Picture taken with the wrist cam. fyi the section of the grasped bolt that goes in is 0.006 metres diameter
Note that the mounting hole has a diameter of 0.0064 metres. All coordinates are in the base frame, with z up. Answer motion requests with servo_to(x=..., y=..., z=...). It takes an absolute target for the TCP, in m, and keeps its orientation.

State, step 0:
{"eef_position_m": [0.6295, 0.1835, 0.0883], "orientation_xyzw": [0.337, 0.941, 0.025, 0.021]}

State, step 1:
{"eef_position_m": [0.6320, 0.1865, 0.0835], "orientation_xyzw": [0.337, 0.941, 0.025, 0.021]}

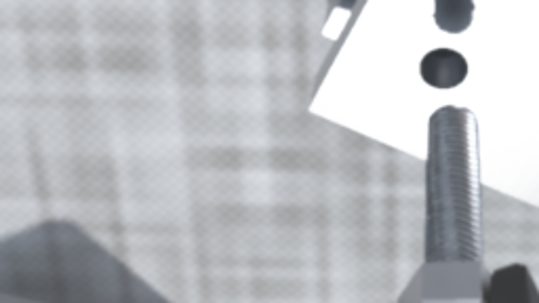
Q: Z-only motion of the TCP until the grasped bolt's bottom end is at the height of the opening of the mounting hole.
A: servo_to(x=0.6320, y=0.1865, z=0.0704)
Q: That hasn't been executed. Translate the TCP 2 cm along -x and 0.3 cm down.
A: servo_to(x=0.6120, y=0.1865, z=0.0805)
